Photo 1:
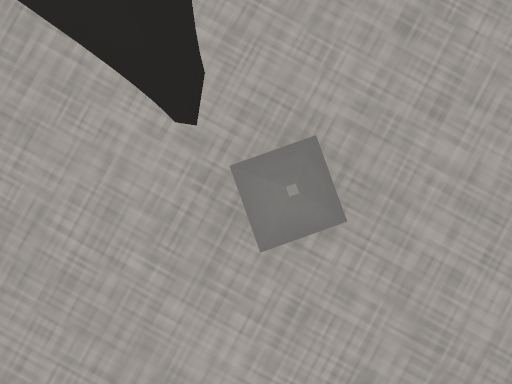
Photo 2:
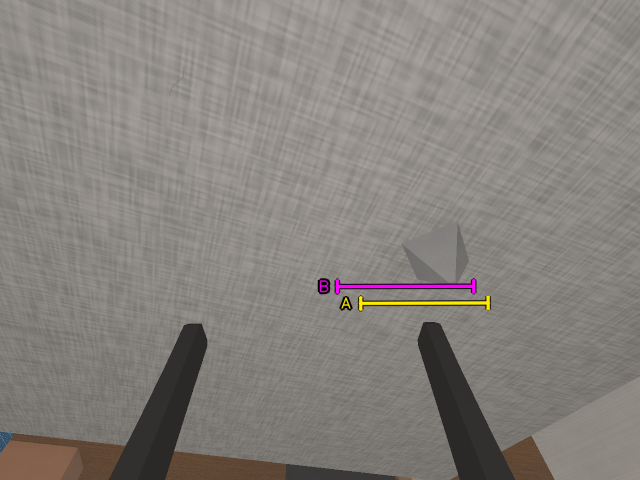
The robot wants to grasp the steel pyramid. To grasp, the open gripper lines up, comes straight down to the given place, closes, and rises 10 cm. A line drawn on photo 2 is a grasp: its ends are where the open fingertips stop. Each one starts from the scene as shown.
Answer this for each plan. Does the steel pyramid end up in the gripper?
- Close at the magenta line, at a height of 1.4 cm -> No.
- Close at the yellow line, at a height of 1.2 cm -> No.
